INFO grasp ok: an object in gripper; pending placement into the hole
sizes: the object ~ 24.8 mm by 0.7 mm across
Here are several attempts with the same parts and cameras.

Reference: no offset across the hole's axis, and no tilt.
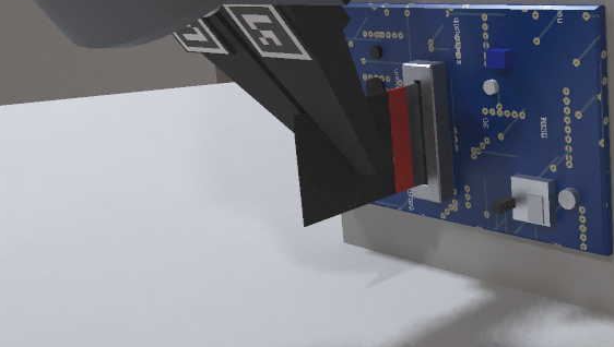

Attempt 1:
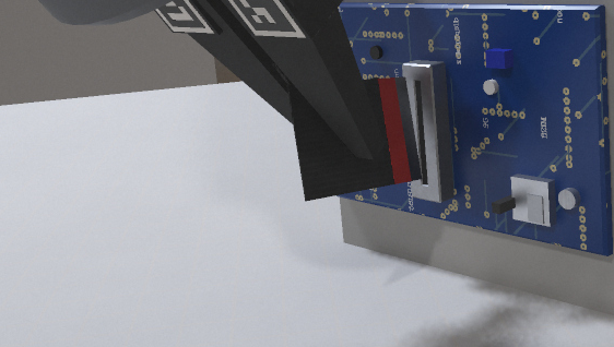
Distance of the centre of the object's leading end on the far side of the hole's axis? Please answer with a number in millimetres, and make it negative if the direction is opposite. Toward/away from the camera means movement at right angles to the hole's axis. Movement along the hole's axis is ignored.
-1
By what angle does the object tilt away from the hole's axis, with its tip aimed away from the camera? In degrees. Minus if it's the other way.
7
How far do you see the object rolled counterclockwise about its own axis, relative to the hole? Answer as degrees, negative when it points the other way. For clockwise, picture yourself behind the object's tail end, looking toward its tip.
13
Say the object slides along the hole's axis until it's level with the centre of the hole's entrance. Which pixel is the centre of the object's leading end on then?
(420, 125)
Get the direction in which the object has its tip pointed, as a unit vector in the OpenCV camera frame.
[0.67, -0.08, 0.73]

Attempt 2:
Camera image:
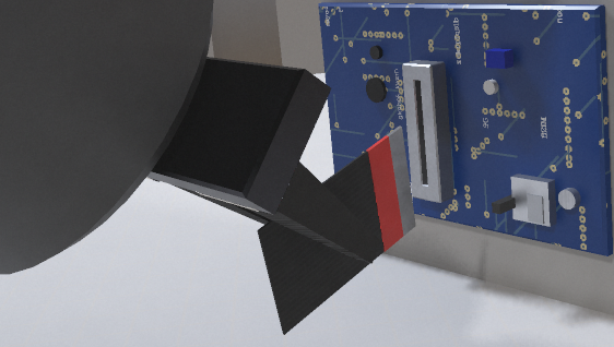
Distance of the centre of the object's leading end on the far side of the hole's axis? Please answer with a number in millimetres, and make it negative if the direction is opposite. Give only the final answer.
-22
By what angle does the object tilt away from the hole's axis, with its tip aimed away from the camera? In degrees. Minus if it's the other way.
-6
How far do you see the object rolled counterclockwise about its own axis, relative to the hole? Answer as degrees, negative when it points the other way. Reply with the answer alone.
-11
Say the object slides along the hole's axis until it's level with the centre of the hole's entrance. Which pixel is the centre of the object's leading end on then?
(499, 144)
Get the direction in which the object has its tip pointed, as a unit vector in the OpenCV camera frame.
[0.67, -0.47, 0.58]

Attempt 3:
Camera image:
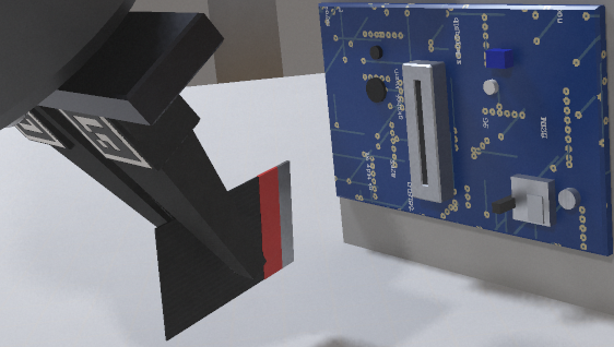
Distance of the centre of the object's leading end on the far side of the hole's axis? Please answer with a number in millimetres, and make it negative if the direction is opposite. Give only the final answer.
8
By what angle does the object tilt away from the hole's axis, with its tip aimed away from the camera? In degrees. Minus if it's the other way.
7
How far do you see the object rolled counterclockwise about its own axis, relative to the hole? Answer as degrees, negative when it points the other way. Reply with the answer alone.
-9
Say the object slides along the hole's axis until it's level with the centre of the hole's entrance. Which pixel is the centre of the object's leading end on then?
(408, 170)
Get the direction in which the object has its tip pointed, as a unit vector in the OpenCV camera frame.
[0.60, -0.30, 0.74]

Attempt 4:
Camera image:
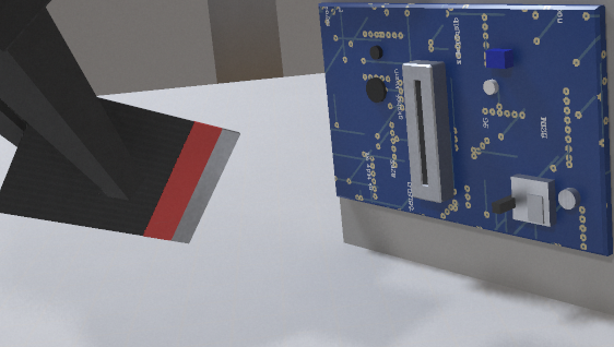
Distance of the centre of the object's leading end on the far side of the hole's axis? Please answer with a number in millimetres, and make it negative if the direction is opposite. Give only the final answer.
-7
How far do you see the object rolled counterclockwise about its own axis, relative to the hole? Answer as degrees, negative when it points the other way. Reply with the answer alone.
-22
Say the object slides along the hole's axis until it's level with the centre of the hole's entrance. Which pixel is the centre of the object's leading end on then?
(438, 119)
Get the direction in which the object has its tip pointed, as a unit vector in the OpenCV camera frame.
[0.77, 0.22, 0.60]

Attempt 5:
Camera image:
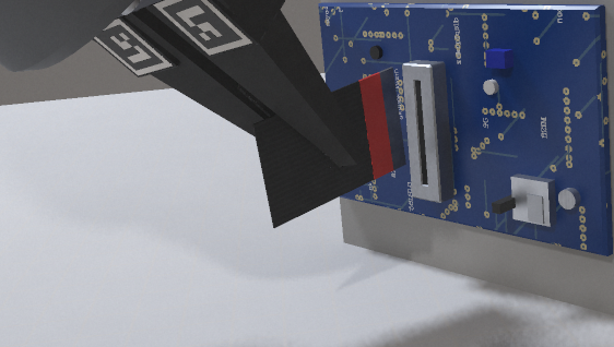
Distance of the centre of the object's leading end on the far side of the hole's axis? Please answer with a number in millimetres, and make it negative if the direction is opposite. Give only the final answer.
-2
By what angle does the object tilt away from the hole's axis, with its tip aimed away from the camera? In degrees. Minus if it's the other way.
-9
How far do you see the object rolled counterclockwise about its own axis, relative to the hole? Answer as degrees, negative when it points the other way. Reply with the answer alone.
-5
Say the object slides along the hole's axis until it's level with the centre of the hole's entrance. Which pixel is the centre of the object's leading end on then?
(419, 110)
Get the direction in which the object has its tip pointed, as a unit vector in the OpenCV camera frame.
[0.77, -0.34, 0.54]
